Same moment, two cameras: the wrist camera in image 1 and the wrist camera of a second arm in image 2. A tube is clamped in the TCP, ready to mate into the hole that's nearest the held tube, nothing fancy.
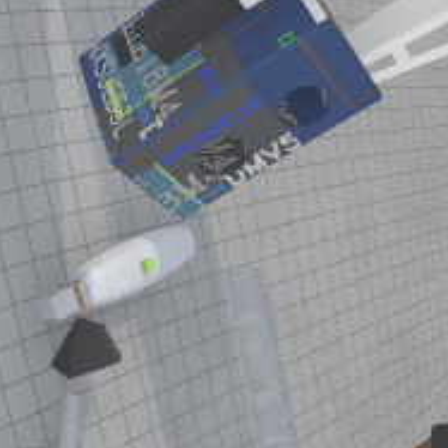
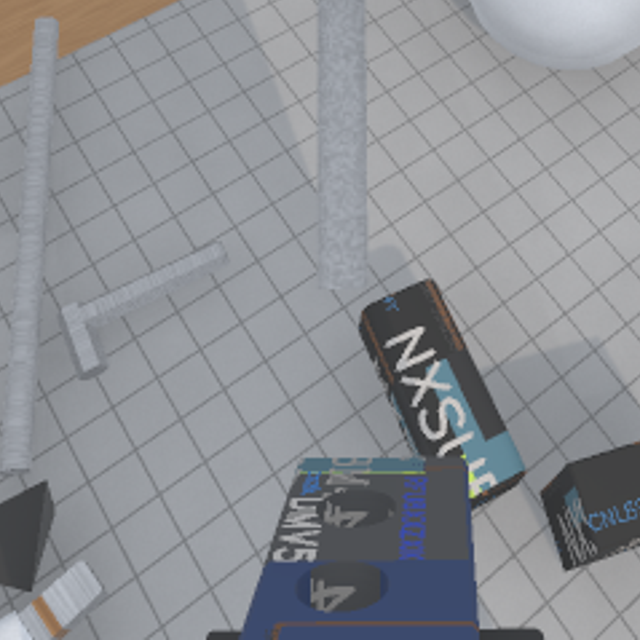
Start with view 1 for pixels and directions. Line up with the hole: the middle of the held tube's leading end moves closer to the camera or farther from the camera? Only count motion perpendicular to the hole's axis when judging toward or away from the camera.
Closer

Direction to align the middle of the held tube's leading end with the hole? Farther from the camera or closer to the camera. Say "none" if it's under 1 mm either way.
Closer

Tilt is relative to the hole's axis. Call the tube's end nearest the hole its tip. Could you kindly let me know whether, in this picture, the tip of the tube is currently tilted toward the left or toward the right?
The tip is tilted toward the right.

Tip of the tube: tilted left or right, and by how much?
Right by 7°

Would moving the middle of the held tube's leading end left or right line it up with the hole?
Right

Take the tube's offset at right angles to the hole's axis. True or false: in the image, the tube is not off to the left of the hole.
False

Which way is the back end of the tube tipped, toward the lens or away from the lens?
Away from the lens

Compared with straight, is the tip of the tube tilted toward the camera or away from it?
The tip is tilted 4° toward the camera.
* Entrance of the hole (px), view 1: [223, 157]
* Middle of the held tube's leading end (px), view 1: [244, 277]
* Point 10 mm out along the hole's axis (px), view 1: [237, 191]
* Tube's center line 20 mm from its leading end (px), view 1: [264, 372]
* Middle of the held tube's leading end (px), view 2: [342, 287]
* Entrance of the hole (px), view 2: [356, 507]
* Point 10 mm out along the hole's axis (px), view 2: [356, 428]
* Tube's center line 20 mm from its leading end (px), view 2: [342, 139]
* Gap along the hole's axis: 27 mm
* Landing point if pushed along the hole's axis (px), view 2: [342, 488]
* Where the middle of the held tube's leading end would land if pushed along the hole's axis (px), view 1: [206, 178]

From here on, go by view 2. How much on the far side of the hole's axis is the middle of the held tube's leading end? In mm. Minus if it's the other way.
6

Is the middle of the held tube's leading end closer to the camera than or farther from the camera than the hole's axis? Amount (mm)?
6 mm farther
